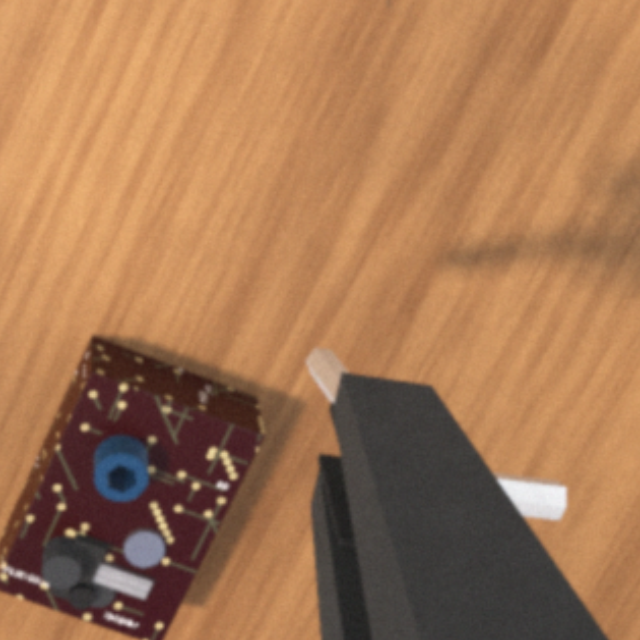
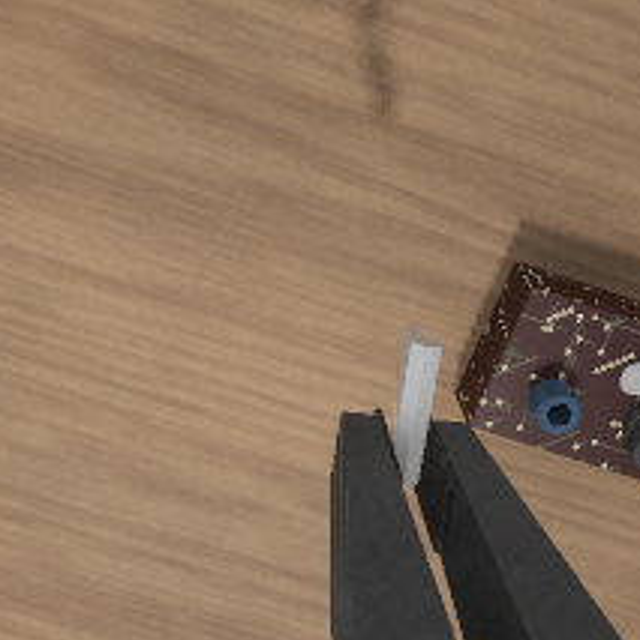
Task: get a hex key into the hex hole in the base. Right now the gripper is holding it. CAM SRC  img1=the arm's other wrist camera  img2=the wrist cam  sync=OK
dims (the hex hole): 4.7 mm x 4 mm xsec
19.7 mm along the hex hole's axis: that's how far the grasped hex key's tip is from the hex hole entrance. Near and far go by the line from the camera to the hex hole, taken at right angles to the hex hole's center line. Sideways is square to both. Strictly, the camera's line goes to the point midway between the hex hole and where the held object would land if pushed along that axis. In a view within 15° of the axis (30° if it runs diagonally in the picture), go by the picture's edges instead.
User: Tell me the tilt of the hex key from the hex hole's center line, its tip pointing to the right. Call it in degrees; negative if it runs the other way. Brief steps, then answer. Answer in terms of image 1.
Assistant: Tip at (320,361)
10 mm back along its center line: (337,383)
If it were straight, that would be at (330,397)
The difference has a component of 8.2 px to the right
At about 8.23 px/mm, that's 8.2 / 8.23 = 1.0 mm
Its rear end leans asin(1.0 / 10) = 6° that way, so its tip points to the left
Answer: -6

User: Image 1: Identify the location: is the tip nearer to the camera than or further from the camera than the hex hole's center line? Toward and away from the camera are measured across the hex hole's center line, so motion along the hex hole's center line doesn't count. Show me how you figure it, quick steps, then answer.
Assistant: Image 1: tip at (320,361), hex hole at (121,479)
Image 2: tip at (411,336), hex hole at (559,415)
Let g be the gap along the axis, d the offset away from image 1's camera, and s the offset to the right in image 1
s ≈ 28.8 mm
In image 1 it looks -14.2 mm out along the axis: 0.5 g + 0.86 d - 0.1 s = -14.2
In image 2 it looks -13.2 mm across the axis (right is positive): 0.94 d + 0.33 s = -13.2
Solving: g = 18.9 mm, d = -24.2 mm
Answer: Nearer

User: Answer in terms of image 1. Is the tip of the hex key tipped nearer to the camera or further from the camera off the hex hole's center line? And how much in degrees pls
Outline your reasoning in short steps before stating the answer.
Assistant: Tip at (320,361)
10 mm back along its center line: (337,383)
If it were straight, that would be at (330,397)
The difference has a component of 11.9 px nearer to the camera
At about 7.38 px/mm, that's 11.9 / 7.38 = 1.6 mm
Its rear end leans asin(1.6 / 10) = 9° that way, so its tip points further from the camera
Answer: Further, 9°

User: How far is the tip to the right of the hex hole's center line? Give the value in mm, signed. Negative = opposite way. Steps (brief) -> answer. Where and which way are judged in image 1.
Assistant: Tip at (320,361), hex hole at (121,479)
Gap along the axis ≈ 19.7 mm
Pushed straight in, it lands at (302,299)
Its miss has a component of 203.7 px to the right
Scale that way ≈ 7.07 px/mm
Offset = 203.7 / 7.07 = 28.8 mm
Answer: 28.8
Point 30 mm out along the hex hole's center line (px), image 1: (123,598)
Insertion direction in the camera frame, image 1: [-0.02, -0.33, 0.94]
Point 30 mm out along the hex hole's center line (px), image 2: (611,507)
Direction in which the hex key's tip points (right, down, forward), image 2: [0.16, -0.26, 0.95]
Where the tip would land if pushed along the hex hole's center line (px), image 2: (391,287)

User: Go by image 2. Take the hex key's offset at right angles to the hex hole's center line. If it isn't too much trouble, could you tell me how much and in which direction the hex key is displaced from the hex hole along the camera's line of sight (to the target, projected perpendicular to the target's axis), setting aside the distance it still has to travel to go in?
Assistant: 34.4 mm toward the camera

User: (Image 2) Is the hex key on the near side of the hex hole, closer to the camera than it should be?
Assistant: Yes
